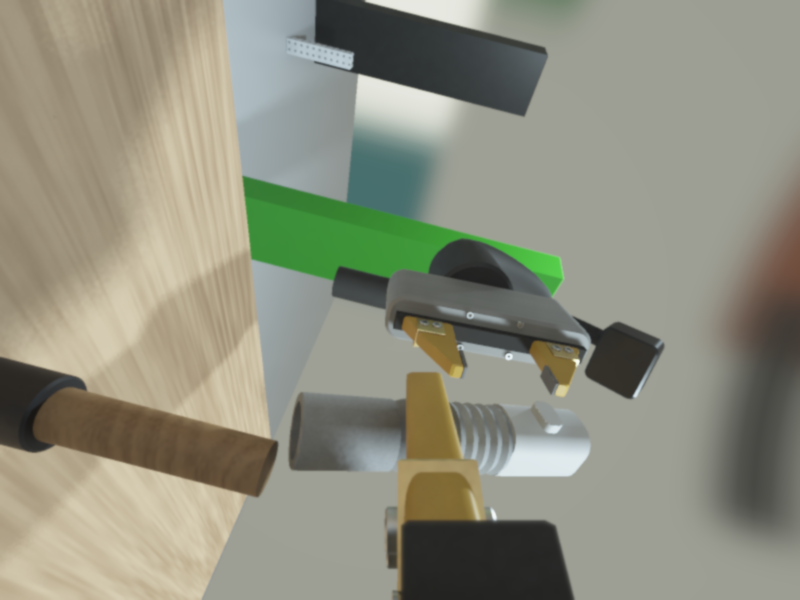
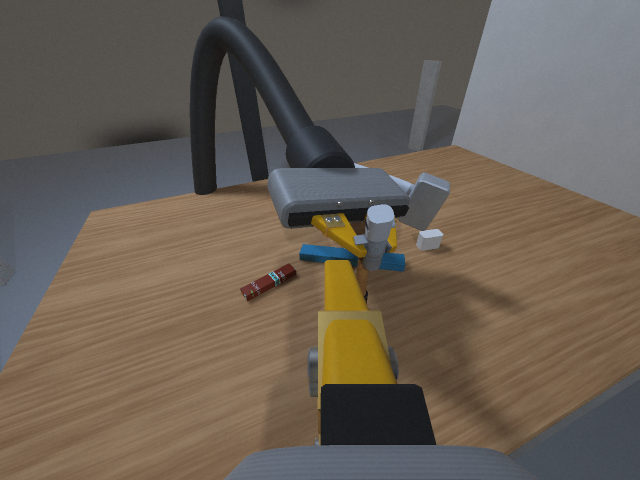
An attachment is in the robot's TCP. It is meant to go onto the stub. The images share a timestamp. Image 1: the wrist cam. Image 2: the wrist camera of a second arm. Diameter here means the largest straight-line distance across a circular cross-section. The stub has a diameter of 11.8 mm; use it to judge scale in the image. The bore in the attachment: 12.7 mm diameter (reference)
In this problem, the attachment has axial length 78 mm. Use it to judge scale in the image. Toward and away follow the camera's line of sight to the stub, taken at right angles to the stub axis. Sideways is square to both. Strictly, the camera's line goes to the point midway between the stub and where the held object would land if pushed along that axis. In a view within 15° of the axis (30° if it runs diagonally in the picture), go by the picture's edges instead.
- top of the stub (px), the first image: (267, 468)
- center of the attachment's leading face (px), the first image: (295, 429)
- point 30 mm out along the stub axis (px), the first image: (400, 503)
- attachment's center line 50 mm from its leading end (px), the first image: (482, 438)
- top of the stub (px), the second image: (363, 260)
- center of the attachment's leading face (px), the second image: (371, 262)
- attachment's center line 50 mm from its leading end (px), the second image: (376, 235)
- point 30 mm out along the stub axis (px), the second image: (366, 236)
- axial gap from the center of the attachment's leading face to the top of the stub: 3 mm
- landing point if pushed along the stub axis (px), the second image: (371, 265)
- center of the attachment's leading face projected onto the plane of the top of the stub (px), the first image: (282, 426)

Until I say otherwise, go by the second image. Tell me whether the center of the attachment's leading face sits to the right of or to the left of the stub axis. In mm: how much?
right, 8 mm

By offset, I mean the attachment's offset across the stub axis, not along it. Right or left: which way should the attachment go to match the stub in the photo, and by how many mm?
Left, 8 mm

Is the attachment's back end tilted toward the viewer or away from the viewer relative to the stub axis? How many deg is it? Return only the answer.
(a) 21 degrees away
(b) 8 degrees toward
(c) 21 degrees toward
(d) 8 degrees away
c

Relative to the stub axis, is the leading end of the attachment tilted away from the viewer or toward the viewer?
away

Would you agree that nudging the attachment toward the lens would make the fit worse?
Yes
